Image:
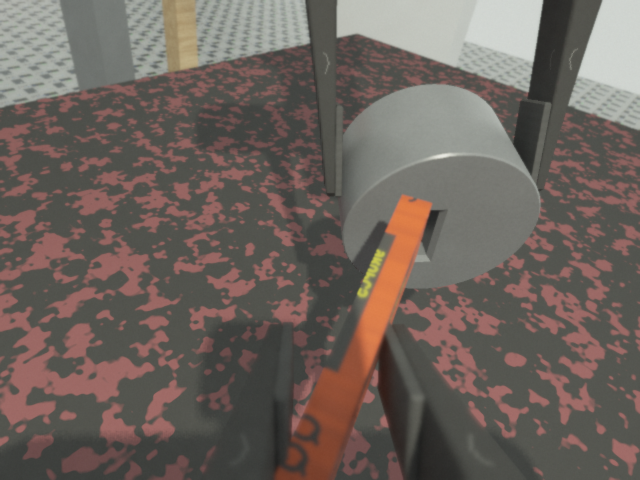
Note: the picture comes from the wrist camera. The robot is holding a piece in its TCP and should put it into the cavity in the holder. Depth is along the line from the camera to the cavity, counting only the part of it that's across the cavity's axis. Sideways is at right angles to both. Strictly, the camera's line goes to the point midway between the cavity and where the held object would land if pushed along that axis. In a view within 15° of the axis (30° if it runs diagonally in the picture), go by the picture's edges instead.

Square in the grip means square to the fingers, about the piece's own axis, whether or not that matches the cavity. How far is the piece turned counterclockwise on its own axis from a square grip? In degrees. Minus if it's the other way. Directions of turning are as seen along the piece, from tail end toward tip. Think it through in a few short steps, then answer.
Across its tip, its midline runs from (401, 221) to (420, 227)
Square in the fingers, that would run from (401, 221) to (420, 227)
So it's rolled about 0°
Answer: 0

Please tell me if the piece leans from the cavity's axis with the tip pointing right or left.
Right

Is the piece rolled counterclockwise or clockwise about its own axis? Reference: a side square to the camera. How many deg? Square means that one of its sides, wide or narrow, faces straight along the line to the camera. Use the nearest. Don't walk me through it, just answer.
Counterclockwise, 5°

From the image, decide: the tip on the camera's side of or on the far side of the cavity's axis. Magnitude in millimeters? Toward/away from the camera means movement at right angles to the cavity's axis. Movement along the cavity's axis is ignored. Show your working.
Tip at (411, 224), cavity at (420, 237)
Gap along the axis ≈ 11.0 mm
Pushed straight in, it lands at (402, 190)
Its miss has a component of 50.3 px towards the camera
Scale that way ≈ 2.82 px/mm
Offset = 50.3 / 2.82 = 17.8 mm
Answer: Camera's side, 17.8 mm
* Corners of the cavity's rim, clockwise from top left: (413, 214), (441, 213), (427, 258), (401, 258)
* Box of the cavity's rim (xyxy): [401, 213, 441, 258]
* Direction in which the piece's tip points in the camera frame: [0.41, -0.68, 0.60]
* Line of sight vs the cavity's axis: 49°
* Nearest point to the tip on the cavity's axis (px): (429, 270)
